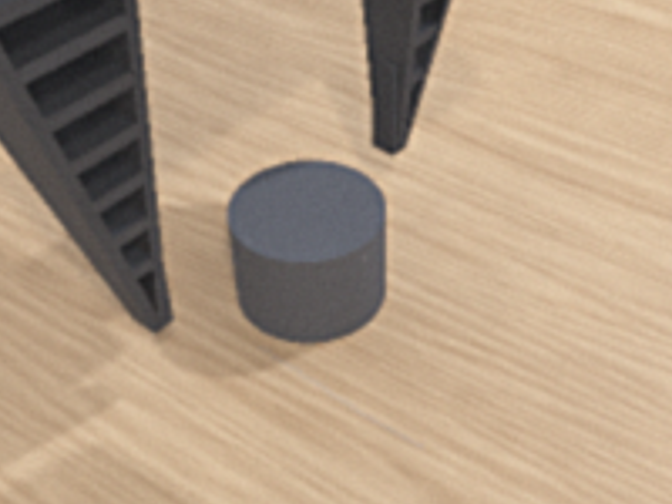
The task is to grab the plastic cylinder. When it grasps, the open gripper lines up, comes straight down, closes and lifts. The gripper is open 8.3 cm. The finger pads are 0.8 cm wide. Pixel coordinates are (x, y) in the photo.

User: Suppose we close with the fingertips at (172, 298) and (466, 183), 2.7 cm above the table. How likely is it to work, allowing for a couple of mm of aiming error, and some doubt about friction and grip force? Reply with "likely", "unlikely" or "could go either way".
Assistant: could go either way
